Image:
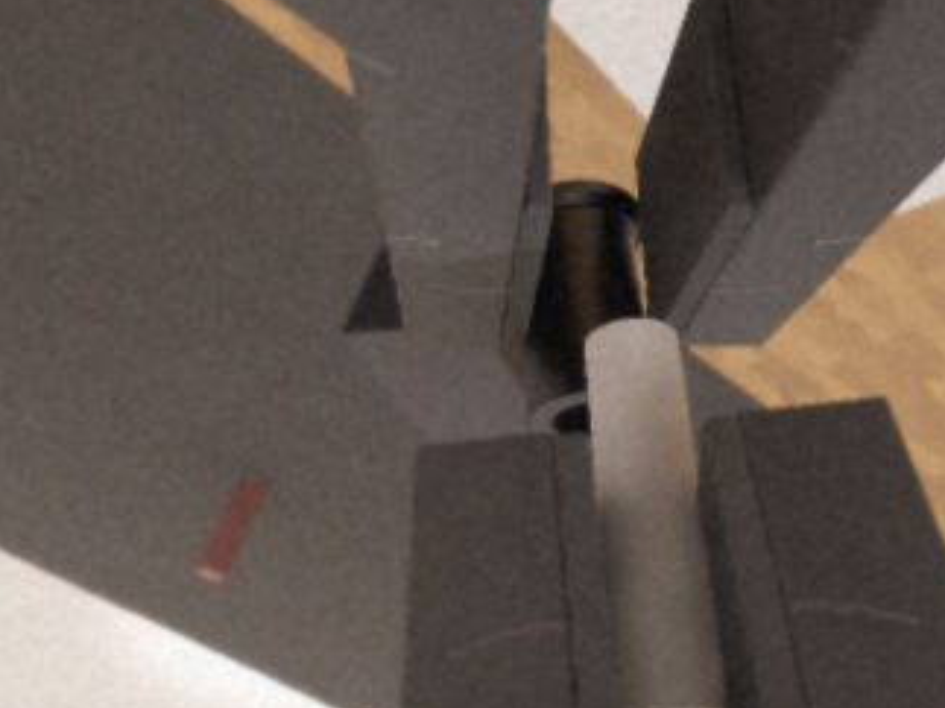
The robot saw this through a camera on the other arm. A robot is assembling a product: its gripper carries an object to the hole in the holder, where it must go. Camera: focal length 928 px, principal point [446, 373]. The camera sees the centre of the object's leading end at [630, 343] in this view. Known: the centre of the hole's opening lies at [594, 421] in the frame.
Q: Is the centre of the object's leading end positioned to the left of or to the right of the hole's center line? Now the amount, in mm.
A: right, 4 mm
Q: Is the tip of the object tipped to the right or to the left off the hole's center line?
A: right
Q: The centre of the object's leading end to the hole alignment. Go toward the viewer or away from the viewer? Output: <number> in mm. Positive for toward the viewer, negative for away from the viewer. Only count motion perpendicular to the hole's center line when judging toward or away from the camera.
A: -16
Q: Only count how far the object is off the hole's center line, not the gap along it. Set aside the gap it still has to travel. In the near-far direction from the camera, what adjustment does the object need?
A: Move it farther from the camera.
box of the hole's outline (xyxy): [554, 402, 635, 438]
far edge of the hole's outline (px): [597, 438]
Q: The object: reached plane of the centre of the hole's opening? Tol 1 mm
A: yes
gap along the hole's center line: 1 mm
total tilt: 2.0°
